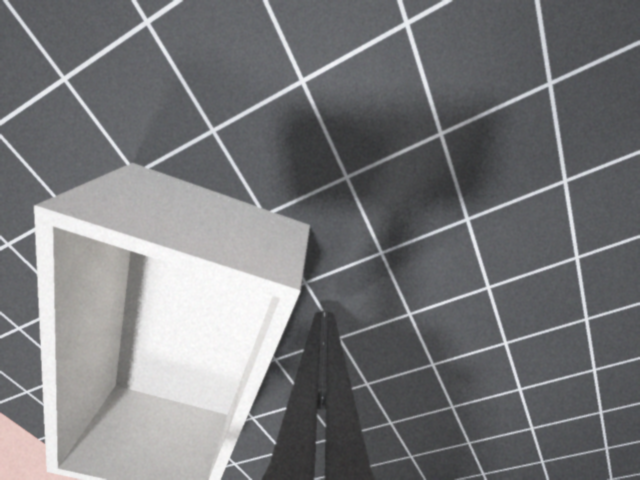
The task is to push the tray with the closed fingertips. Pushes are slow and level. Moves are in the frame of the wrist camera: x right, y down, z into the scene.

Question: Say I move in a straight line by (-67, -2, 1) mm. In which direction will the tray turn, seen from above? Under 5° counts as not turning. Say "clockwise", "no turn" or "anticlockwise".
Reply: anticlockwise

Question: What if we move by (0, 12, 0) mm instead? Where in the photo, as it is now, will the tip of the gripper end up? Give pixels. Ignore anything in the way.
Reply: (324, 349)

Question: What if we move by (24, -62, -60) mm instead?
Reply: (446, 91)

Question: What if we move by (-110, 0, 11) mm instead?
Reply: (68, 312)

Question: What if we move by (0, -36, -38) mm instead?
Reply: (326, 223)

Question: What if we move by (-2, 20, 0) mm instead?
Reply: (319, 370)

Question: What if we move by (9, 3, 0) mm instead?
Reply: (348, 326)
